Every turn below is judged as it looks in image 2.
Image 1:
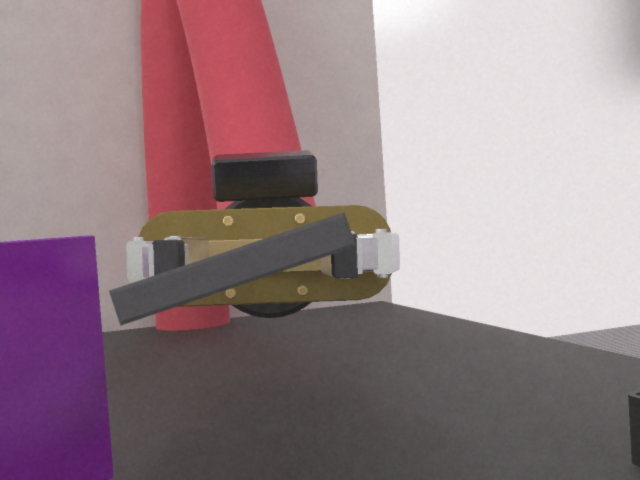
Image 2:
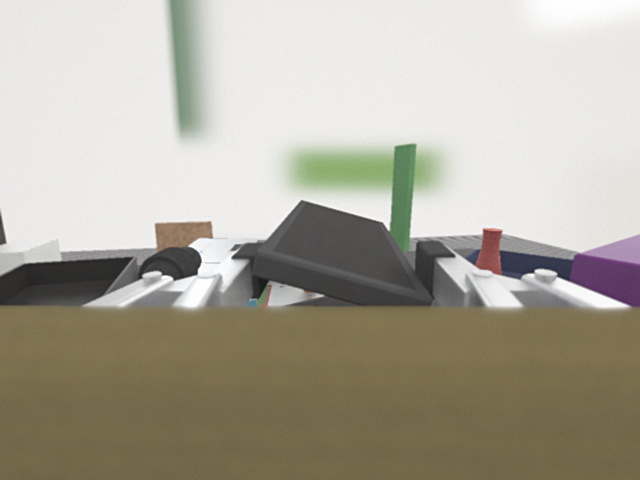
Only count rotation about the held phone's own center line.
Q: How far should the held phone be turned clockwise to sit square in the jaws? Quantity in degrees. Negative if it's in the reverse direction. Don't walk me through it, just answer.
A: -17

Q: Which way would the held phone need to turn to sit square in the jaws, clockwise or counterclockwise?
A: Counterclockwise
